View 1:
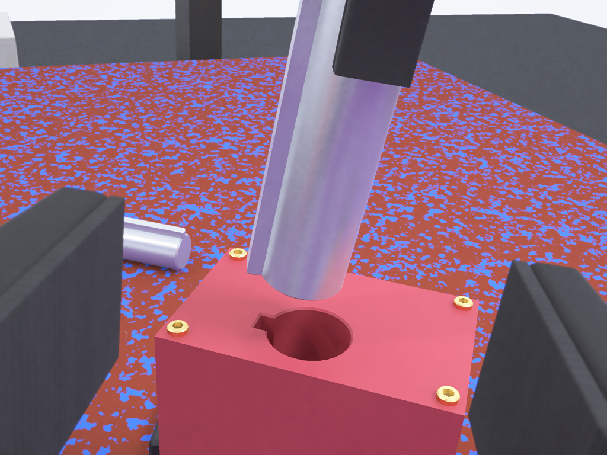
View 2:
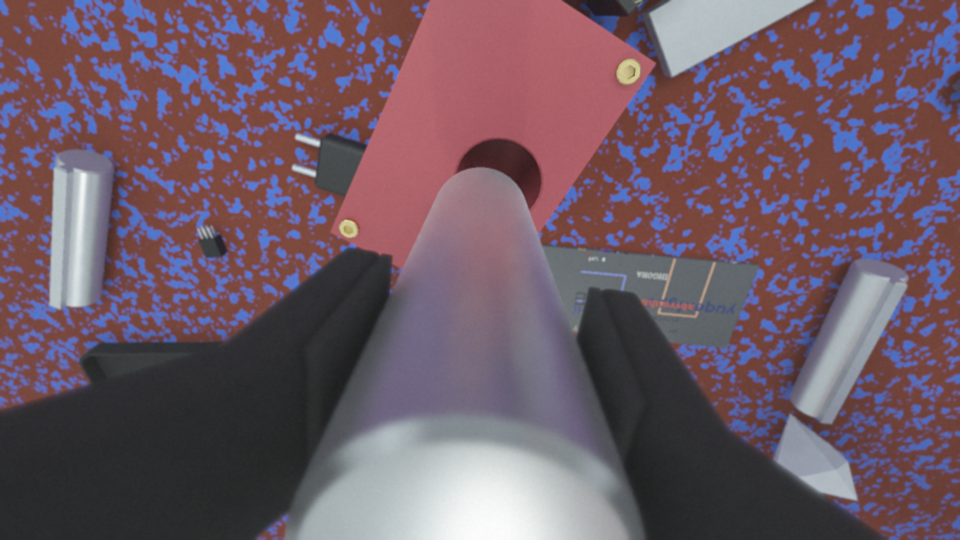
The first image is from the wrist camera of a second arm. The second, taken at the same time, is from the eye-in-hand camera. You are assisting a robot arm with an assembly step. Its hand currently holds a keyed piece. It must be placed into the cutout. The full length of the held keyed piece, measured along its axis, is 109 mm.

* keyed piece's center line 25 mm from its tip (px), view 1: (318, 209)
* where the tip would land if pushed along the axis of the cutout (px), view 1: (297, 325)
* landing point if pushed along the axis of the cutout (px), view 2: (484, 192)
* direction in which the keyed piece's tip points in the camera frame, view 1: [-0.21, 0.85, 0.49]
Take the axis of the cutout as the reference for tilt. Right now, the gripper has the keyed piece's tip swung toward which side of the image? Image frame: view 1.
Left
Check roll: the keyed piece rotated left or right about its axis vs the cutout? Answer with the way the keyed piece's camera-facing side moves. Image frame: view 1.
right
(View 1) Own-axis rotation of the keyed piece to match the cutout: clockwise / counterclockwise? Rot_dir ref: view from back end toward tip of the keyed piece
clockwise
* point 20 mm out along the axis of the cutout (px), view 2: (494, 205)
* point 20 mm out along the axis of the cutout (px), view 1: (313, 280)
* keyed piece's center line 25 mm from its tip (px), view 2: (479, 239)
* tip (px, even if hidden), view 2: (480, 213)
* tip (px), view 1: (300, 277)
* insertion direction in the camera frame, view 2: [0.08, -0.48, 0.88]
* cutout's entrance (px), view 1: (309, 332)
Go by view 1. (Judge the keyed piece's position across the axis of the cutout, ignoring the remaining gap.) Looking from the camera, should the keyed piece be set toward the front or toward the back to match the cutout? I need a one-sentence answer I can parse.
It should be set toward the front.
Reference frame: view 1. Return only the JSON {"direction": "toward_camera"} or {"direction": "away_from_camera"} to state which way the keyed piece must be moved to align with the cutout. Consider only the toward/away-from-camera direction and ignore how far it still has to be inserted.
{"direction": "toward_camera"}
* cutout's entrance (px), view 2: (498, 183)
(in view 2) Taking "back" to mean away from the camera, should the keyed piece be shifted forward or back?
forward
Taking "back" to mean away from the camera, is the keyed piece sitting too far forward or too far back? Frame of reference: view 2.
too far back
